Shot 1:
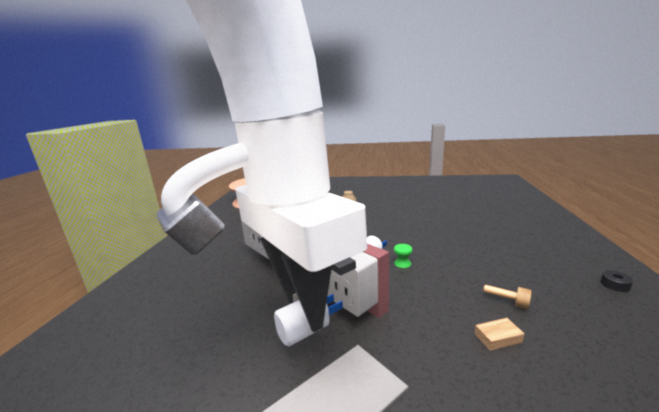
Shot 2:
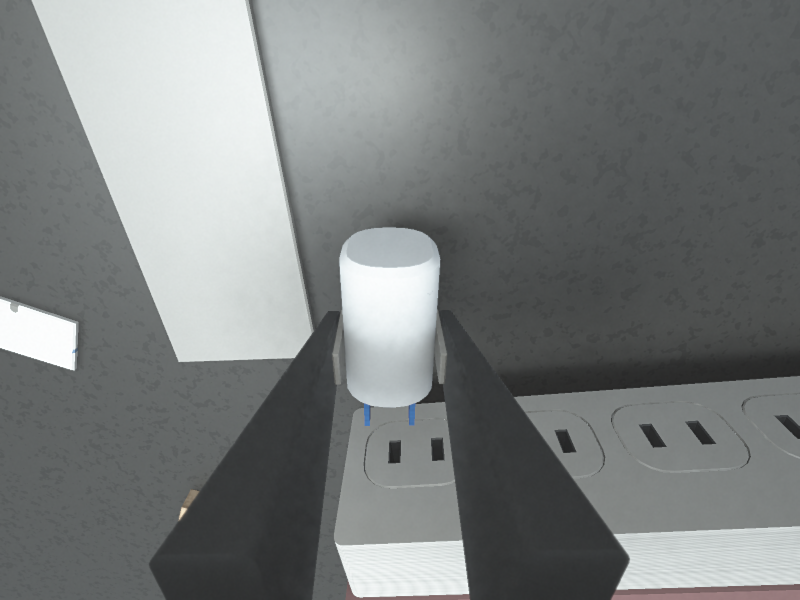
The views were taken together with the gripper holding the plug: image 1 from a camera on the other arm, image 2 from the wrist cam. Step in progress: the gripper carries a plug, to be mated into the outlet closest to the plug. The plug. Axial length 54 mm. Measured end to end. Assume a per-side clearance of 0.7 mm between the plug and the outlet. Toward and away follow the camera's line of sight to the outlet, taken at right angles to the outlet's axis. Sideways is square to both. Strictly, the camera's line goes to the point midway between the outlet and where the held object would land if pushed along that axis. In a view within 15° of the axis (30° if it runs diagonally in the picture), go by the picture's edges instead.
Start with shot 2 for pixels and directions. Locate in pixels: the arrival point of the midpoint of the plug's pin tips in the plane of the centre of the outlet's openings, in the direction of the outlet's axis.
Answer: (394, 442)
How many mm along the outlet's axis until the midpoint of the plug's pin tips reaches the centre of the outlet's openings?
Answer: 10.2 mm
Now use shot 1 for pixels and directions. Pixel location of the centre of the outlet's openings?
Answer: (341, 288)
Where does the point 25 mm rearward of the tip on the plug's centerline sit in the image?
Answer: (312, 313)
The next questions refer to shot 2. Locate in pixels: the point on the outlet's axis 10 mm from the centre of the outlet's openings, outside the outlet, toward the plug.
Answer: (412, 426)
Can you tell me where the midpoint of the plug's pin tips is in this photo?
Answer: (389, 418)
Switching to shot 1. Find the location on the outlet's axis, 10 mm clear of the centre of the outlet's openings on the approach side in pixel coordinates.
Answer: (332, 293)
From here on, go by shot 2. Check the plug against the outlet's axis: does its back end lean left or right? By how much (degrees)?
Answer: 8 deg right
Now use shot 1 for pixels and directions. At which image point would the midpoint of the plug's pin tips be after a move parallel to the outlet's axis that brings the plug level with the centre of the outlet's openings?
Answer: (346, 295)
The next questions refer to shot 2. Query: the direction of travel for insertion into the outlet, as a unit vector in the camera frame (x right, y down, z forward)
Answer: [0.13, 0.86, 0.49]
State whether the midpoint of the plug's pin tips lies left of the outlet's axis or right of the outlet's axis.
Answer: left
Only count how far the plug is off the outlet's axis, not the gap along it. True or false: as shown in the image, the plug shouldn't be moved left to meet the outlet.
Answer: True
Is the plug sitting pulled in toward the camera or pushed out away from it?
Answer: Pushed out away from the camera, 4.2 mm.
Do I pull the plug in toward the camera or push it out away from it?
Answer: Pull it in toward the camera, 4.2 mm.
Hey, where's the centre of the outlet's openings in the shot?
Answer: (416, 450)
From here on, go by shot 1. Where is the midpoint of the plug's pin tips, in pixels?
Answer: (338, 300)
